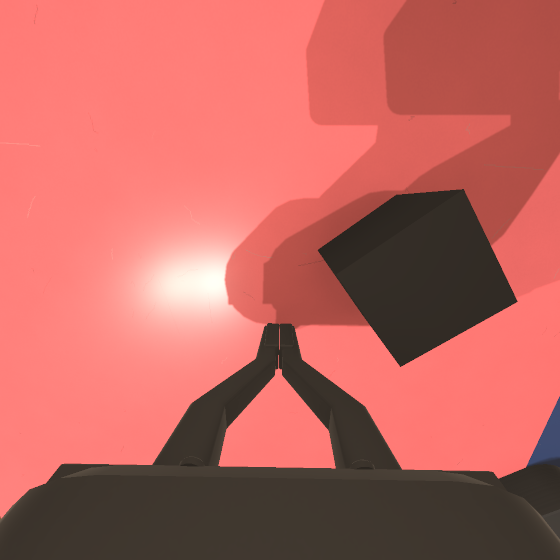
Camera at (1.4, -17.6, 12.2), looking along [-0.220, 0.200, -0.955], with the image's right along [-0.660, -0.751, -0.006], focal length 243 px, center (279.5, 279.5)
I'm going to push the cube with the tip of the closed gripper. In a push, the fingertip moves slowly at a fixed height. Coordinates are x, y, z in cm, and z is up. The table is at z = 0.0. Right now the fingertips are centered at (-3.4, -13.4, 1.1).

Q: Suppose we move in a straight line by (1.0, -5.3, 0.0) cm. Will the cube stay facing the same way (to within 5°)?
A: No.

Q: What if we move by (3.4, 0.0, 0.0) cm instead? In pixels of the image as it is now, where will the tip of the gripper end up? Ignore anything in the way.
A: (232, 286)

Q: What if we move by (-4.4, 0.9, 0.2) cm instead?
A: (319, 399)
